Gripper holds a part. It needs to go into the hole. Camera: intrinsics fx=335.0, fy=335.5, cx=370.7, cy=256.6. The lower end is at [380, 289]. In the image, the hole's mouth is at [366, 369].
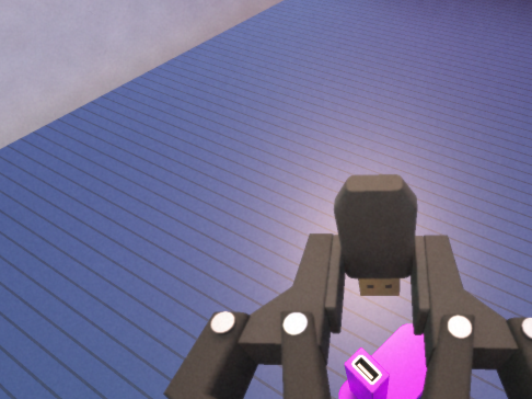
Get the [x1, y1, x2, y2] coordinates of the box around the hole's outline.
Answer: [353, 356, 379, 382]
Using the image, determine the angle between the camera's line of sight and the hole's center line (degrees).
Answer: 17.0
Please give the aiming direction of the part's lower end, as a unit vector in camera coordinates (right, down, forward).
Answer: [0.05, 0.59, 0.80]
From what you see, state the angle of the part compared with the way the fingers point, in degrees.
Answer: 90.8
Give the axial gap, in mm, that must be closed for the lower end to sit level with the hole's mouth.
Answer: 72 mm
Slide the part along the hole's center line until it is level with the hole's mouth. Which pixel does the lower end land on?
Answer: [378, 364]
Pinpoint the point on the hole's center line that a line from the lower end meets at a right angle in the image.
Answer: [362, 296]
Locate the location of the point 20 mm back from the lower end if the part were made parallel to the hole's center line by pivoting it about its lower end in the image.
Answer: [381, 251]
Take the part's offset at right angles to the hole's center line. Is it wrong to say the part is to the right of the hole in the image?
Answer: No
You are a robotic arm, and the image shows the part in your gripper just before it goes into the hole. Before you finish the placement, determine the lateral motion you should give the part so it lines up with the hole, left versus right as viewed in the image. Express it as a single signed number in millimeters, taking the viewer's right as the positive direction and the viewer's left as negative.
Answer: -6 mm
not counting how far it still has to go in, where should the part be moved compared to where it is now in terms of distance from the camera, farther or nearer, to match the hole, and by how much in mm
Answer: nearer, 2 mm
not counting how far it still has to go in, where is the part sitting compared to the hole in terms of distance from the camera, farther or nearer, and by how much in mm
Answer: farther, 2 mm
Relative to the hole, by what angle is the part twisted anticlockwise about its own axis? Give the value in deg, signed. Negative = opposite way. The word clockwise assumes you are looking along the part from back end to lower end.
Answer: +43.1
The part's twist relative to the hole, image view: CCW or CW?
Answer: CCW
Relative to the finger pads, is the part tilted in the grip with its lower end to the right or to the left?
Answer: Right
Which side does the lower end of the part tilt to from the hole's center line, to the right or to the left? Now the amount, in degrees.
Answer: 2.3° right
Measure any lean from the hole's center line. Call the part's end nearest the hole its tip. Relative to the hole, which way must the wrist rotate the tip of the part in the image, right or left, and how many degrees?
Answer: Left, 2.3 degrees
